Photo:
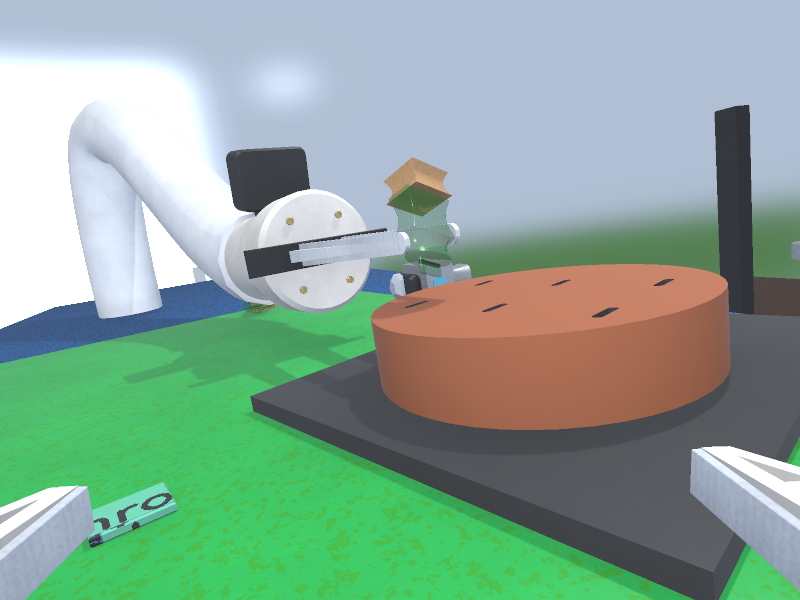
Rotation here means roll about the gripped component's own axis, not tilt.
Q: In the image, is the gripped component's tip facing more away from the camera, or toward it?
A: toward
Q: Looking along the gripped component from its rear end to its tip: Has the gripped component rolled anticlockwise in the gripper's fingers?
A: yes
